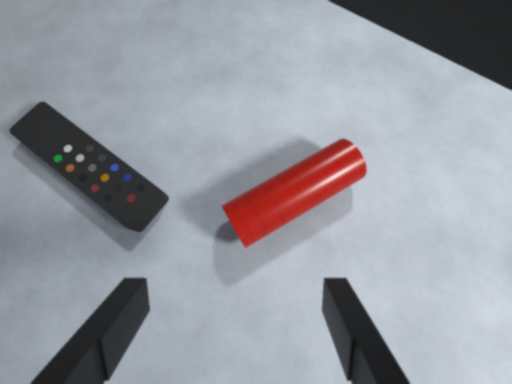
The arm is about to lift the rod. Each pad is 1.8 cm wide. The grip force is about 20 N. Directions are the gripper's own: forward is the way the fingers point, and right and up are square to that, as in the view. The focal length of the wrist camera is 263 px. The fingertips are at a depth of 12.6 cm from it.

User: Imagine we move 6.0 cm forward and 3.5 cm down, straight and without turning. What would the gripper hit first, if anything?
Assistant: Nothing

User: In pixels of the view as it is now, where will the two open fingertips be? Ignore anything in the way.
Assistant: (186, 285) and (299, 285)

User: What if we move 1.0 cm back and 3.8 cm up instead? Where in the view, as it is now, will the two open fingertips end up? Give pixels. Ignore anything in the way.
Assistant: (130, 226) and (333, 225)

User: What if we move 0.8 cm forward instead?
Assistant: (155, 284) and (318, 284)

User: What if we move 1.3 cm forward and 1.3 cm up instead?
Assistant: (156, 257) and (317, 257)

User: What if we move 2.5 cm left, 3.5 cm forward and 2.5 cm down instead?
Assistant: (135, 295) and (266, 295)

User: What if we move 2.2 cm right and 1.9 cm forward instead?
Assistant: (202, 272) and (353, 272)

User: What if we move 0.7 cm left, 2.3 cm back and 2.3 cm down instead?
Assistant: (116, 377) and (316, 377)

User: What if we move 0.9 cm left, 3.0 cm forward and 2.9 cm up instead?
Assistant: (148, 215) and (295, 215)

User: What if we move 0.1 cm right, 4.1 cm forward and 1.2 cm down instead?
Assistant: (177, 271) and (307, 271)
